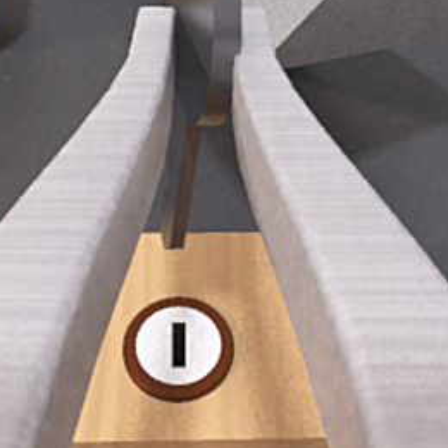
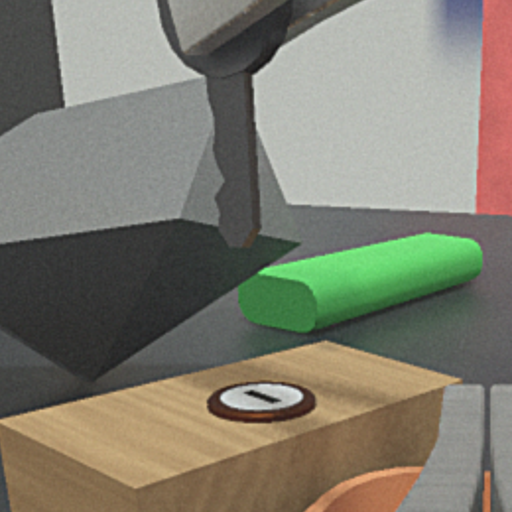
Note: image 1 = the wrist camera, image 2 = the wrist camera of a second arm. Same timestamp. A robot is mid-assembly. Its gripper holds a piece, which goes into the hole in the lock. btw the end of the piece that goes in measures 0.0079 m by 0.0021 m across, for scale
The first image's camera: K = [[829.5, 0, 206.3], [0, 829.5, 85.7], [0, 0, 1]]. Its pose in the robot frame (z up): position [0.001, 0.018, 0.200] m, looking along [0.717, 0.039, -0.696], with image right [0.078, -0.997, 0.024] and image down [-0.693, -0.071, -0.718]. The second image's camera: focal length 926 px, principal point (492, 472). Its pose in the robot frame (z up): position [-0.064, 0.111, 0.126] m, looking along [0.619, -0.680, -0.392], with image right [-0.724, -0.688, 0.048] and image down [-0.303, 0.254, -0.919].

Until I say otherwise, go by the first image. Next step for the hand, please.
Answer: Swing the piece's rear end 6° to the left and 8° nearer to the camera, pivoting on its tip. Twist it 10° clockwise, as seen from its rear end. Shift the piece 1.3 mm to the right and 2.2 mm nearer to the camera. Then push it straight in.
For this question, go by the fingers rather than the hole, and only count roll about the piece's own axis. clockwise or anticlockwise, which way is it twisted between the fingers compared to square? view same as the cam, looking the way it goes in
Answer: anticlockwise
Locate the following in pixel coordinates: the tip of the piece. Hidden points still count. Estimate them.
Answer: (169, 243)
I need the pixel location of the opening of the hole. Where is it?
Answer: (178, 344)
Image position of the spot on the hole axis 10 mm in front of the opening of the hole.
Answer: (178, 312)
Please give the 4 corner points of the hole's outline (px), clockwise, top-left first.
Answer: (171, 322), (185, 321), (186, 367), (171, 367)
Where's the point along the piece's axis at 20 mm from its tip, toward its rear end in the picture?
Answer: (183, 138)
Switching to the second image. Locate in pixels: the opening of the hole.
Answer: (262, 396)
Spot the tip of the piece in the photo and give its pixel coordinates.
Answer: (239, 247)
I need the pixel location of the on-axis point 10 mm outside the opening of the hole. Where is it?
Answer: (259, 341)
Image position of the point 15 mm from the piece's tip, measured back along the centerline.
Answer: (233, 151)
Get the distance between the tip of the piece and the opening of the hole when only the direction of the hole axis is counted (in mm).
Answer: 25.7
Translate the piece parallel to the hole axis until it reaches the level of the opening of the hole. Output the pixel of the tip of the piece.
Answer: (248, 395)
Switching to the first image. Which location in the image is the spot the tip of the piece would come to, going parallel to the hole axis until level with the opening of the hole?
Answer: (170, 332)
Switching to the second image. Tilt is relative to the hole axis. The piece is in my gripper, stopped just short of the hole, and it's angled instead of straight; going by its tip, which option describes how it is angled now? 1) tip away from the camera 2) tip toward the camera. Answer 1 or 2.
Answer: 2
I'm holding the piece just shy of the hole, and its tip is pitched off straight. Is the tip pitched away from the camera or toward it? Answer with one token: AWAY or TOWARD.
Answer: TOWARD
